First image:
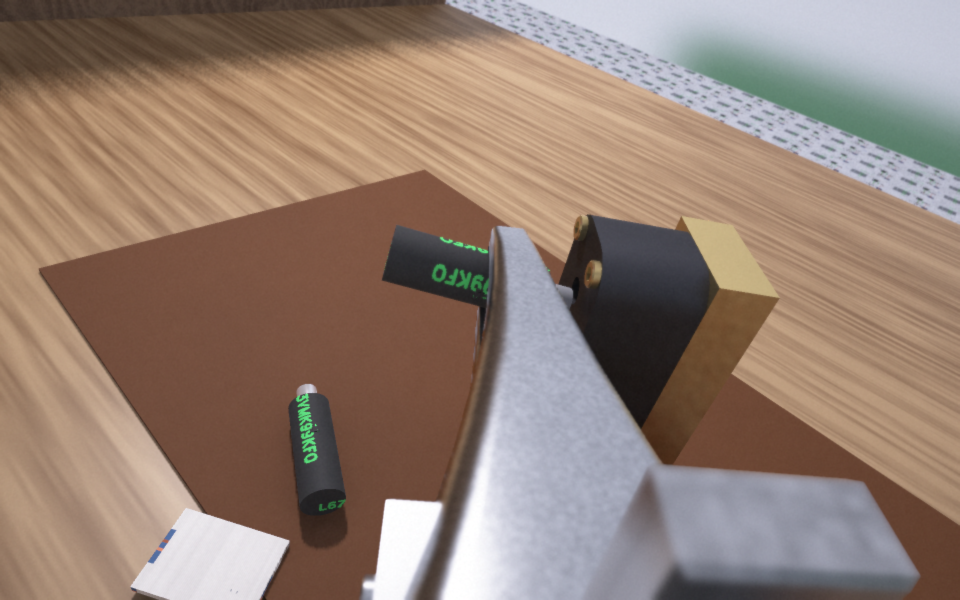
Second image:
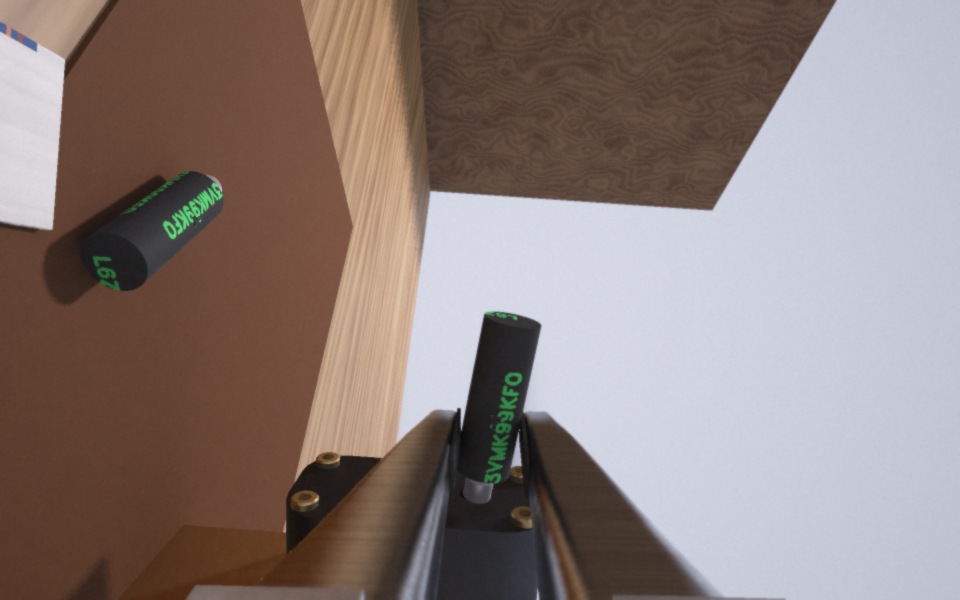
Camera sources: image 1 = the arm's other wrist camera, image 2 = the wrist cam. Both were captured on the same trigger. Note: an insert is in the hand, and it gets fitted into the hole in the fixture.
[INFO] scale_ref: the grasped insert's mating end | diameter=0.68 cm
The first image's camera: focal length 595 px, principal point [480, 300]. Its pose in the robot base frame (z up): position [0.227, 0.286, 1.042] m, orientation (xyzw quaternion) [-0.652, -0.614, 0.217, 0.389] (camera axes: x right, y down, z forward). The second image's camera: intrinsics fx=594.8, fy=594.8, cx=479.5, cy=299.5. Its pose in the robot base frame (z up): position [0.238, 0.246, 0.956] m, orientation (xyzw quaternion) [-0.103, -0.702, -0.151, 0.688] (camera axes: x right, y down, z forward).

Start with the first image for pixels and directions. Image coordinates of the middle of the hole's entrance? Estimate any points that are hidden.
[574, 290]

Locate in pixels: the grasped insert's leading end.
[567, 301]

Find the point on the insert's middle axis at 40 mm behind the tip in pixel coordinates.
[410, 258]

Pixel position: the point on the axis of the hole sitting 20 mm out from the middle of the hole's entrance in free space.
[498, 278]

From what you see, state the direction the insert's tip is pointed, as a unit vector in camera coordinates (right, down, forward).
[0.95, 0.25, 0.18]

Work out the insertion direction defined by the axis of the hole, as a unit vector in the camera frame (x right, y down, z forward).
[0.98, 0.15, 0.12]

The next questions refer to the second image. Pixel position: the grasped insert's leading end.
[476, 496]

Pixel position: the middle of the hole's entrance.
[472, 493]

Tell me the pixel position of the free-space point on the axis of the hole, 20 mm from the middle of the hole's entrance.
[478, 420]

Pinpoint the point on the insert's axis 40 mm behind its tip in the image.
[508, 340]

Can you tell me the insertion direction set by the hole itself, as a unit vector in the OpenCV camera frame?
[-0.07, 0.98, 0.21]

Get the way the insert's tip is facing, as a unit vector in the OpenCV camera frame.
[-0.19, 0.96, 0.19]

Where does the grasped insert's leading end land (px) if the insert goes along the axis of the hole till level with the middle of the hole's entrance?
[475, 507]

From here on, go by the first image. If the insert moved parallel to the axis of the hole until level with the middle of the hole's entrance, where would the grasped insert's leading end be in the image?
[579, 303]

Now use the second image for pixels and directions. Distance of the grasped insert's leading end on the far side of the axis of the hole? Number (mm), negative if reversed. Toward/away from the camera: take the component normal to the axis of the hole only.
-6.5

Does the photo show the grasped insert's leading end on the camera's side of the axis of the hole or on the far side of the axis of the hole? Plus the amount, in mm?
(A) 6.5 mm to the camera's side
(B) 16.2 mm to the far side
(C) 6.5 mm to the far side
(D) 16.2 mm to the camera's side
A

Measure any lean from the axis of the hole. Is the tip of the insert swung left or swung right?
It's swung left.

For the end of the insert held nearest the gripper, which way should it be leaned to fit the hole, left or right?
left

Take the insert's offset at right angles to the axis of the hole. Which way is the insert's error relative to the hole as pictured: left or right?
Right

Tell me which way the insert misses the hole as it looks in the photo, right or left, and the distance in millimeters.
Right, 1.0 millimeters

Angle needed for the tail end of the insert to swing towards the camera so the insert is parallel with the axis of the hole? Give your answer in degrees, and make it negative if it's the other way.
1
